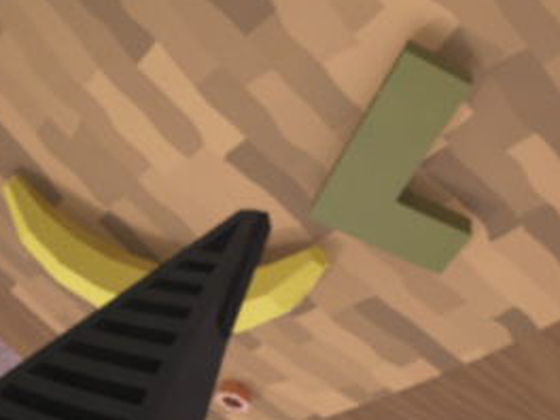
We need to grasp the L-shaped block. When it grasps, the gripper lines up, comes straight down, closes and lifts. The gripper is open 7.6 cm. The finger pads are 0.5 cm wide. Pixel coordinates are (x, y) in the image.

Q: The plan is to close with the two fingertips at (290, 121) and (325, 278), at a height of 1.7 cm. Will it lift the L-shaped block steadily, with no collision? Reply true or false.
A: false
